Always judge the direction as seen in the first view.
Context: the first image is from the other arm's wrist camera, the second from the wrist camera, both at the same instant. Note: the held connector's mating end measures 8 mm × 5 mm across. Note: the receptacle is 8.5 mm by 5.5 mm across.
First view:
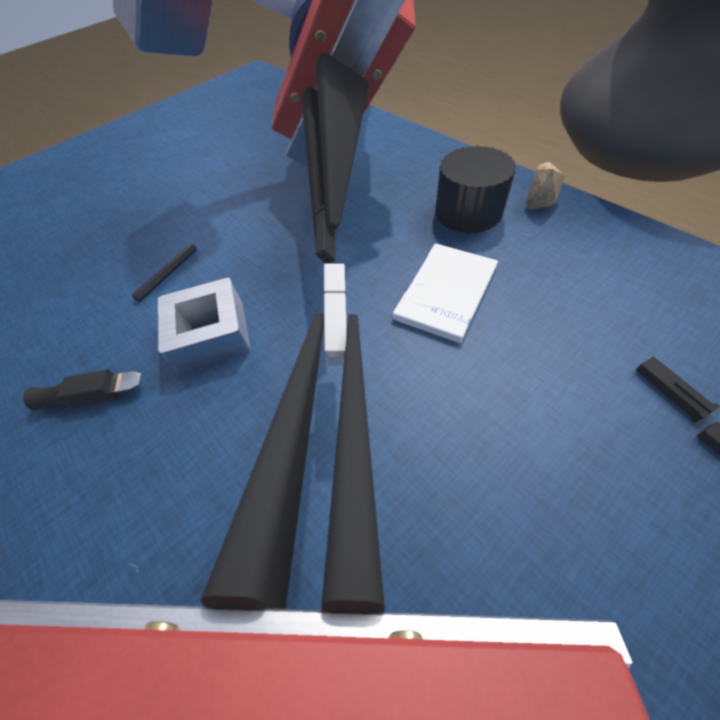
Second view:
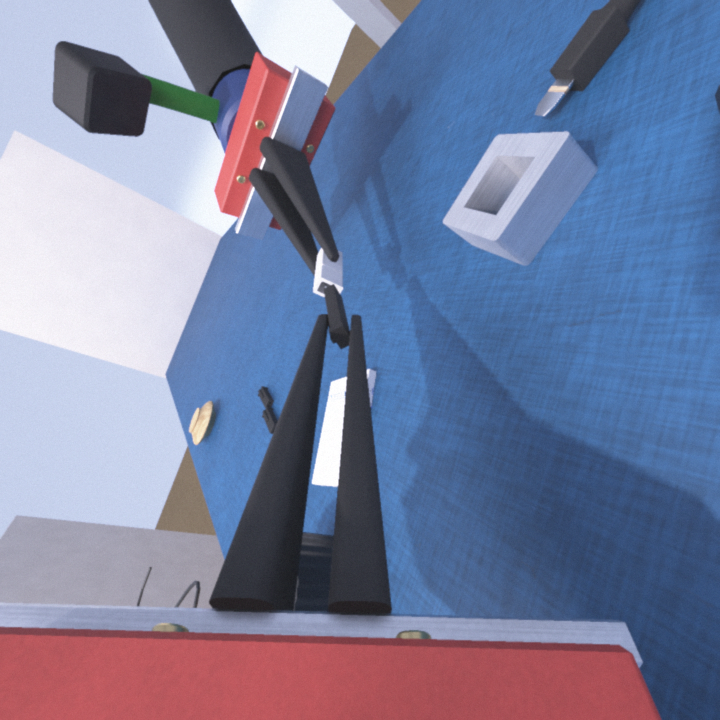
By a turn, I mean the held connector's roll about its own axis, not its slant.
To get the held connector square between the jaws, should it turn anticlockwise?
Yes
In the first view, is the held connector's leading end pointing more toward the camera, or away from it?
Toward
